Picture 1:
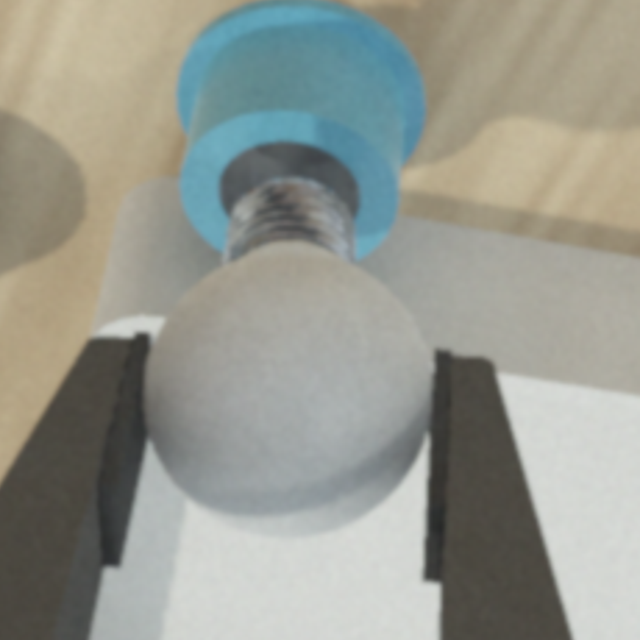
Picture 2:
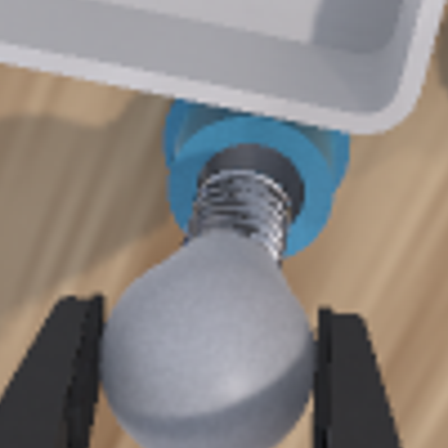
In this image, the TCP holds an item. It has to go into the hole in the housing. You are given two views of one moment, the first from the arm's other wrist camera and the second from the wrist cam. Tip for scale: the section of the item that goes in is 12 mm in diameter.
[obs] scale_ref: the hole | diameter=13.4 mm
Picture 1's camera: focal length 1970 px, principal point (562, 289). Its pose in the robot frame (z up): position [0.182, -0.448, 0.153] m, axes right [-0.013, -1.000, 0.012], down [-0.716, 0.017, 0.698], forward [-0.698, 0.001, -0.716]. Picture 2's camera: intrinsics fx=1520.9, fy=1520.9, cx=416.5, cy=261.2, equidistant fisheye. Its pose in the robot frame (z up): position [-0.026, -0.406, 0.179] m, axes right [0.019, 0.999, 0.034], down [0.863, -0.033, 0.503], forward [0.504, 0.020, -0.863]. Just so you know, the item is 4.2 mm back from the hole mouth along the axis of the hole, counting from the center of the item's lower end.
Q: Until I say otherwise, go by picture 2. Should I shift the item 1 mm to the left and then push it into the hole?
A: No. That move goes the wrong way. Tilt the item's rear end 4° to the right and 13° nearer to the camera, pivoting on its leading end. Move the item 1 mm to the right. Then guide it straight in.
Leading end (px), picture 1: (291, 230)
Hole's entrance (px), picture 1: (289, 195)
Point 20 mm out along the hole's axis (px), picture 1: (269, 349)
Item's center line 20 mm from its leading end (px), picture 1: (290, 351)
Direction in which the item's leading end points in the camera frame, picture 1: [-0.11, -0.53, 0.84]
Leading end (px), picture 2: (244, 205)
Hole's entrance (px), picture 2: (250, 192)
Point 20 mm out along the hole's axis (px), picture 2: (239, 276)
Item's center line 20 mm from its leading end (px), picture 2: (217, 321)
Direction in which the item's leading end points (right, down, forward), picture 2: [0.06, -0.67, 0.74]
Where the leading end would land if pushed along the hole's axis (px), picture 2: (246, 188)
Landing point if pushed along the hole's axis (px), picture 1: (295, 199)
